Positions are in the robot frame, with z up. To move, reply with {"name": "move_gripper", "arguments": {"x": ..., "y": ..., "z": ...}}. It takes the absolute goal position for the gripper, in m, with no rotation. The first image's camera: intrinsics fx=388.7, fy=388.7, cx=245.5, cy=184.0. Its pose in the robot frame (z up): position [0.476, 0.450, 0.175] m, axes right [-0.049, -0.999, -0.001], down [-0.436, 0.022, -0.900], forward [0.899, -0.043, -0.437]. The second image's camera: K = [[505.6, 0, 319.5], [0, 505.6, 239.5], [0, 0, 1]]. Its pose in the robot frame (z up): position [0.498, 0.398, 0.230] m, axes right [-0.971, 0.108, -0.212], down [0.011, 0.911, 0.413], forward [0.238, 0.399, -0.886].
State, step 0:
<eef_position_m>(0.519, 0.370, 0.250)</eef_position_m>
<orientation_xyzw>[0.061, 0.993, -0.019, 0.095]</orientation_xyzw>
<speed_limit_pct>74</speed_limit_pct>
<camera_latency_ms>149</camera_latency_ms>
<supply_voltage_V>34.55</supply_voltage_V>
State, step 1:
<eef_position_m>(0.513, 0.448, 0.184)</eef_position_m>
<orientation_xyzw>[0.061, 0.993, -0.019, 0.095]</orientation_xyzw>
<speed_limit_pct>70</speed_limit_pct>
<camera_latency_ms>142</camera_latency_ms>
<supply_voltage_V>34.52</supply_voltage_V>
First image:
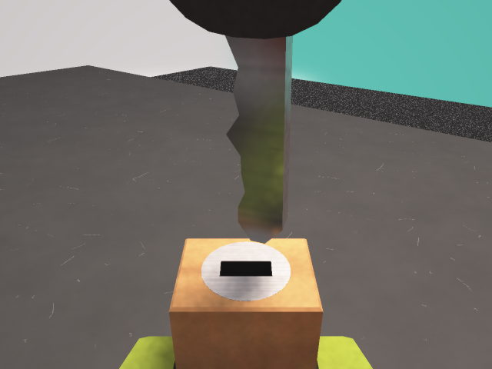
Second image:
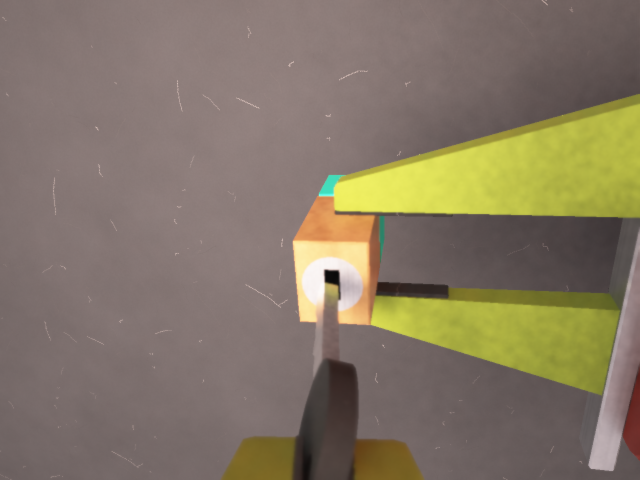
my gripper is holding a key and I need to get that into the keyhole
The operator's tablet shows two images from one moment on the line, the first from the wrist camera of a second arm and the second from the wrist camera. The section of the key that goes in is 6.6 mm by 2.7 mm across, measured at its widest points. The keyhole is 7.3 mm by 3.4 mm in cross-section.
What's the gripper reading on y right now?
0.448 m

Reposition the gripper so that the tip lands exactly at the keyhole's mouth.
{"name": "move_gripper", "arguments": {"x": 0.513, "y": 0.450, "z": 0.178}}

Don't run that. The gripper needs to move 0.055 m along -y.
{"name": "move_gripper", "arguments": {"x": 0.513, "y": 0.393, "z": 0.184}}

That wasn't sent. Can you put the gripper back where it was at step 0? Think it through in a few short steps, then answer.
Now at (0.513, 0.448, 0.184)
Move by (0.006, -0.078, 0.066)
x: 0.513 + 0.006 = 0.519
y: 0.448 - 0.078 = 0.370
z: 0.184 + 0.066 = 0.250
Answer: {"name": "move_gripper", "arguments": {"x": 0.519, "y": 0.370, "z": 0.250}}
